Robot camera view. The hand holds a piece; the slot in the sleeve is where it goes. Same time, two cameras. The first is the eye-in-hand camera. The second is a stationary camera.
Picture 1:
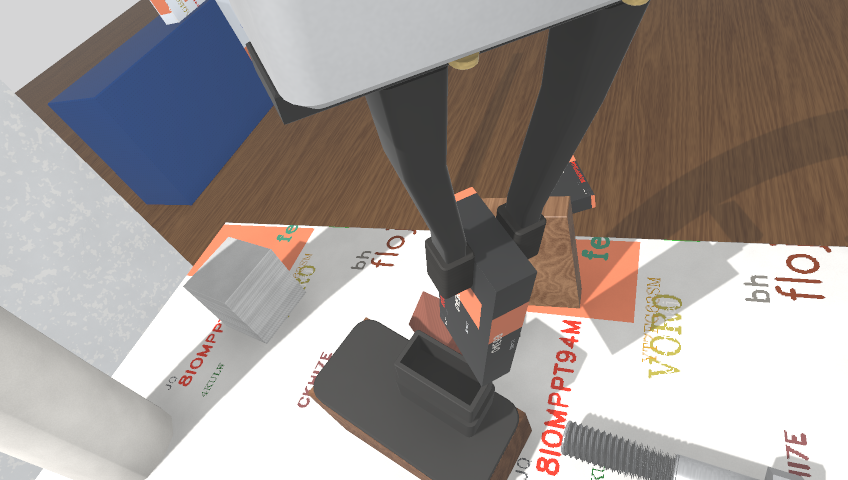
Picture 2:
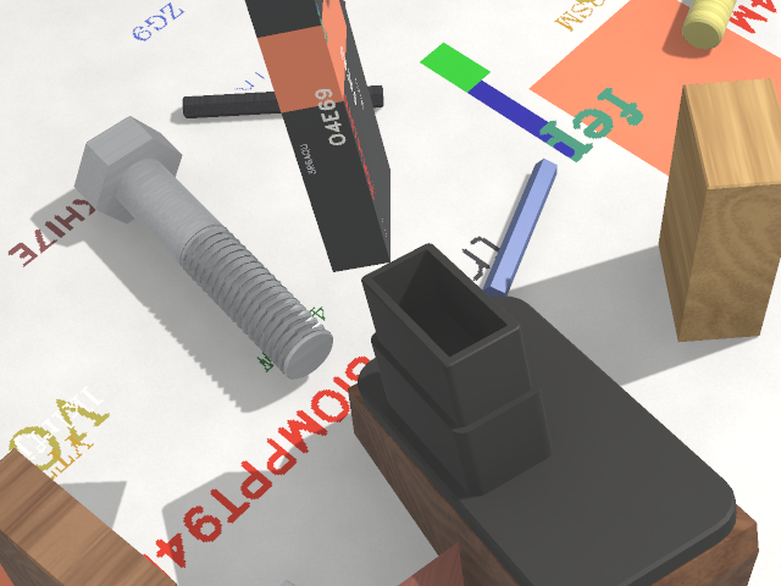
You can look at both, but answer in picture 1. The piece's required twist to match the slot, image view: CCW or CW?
CCW
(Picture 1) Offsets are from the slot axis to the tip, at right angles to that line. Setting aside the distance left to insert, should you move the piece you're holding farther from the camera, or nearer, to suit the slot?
Nearer
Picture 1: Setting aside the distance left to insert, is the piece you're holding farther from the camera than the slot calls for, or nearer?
Farther
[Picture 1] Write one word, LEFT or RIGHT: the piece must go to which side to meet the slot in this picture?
LEFT
